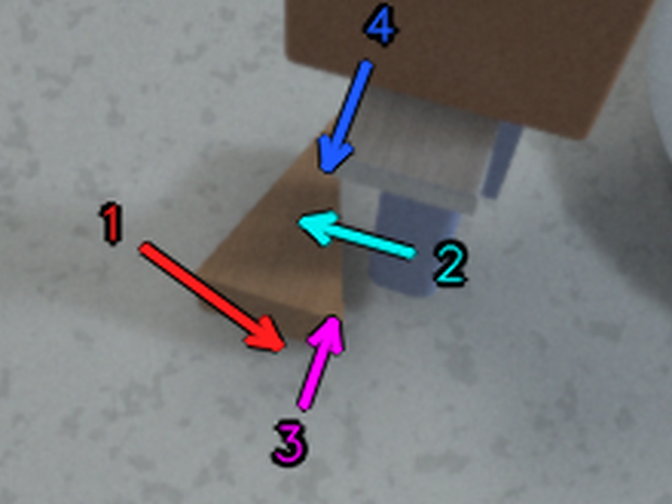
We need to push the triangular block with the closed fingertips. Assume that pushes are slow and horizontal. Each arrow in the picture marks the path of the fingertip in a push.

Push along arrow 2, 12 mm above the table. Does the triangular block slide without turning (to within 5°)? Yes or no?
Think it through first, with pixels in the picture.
The push goes from (410, 253) to (305, 221).
In the picture, it goes mostly left.
The center of mass is at (292, 251).
The push's line passes above the center of mass.
Pushing left, above the center of mass, turns it counterclockwise.
Answer: No
